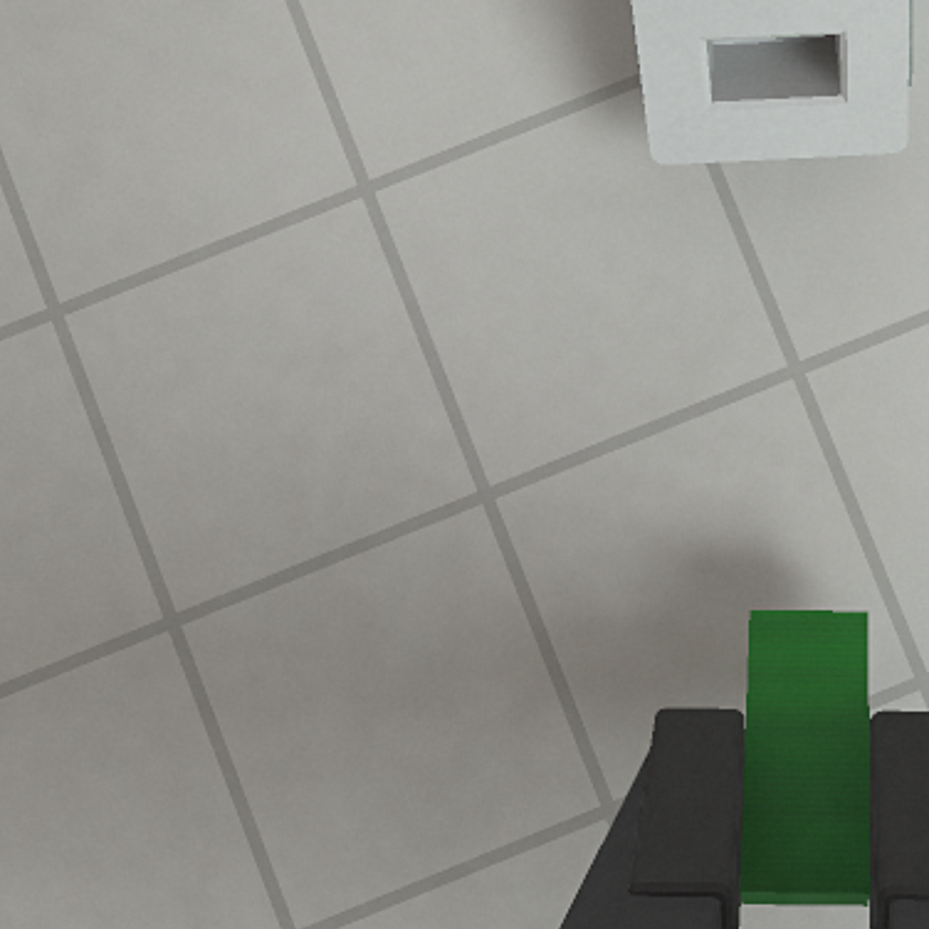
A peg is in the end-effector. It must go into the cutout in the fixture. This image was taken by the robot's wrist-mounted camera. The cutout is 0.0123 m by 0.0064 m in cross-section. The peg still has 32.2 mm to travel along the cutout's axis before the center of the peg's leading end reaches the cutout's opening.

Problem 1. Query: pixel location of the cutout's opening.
(775, 71)

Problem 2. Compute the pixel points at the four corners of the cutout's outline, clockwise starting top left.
(706, 44), (840, 37), (841, 98), (711, 105)

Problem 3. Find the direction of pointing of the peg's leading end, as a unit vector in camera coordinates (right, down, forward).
[0.01, -0.88, 0.48]

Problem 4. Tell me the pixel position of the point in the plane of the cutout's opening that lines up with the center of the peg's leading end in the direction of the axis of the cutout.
(797, 398)

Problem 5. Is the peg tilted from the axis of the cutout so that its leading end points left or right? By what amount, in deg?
right, 3°

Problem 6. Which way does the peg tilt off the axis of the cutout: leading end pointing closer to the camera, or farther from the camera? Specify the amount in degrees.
closer, 18°

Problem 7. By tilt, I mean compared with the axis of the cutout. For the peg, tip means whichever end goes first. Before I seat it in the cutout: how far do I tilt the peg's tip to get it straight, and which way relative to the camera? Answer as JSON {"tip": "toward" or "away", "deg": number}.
{"tip": "away", "deg": 18}

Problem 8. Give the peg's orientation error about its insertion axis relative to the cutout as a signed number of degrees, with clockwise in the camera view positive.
2°

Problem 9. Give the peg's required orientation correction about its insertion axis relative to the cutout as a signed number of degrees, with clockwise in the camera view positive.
-2°

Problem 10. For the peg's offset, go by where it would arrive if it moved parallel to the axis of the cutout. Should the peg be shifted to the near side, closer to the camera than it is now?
Yes

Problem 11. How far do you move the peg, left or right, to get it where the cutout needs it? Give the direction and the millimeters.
0.7 mm left

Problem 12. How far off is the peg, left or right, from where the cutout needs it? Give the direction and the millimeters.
0.7 mm right

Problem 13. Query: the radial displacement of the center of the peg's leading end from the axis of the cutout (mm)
40.8 mm
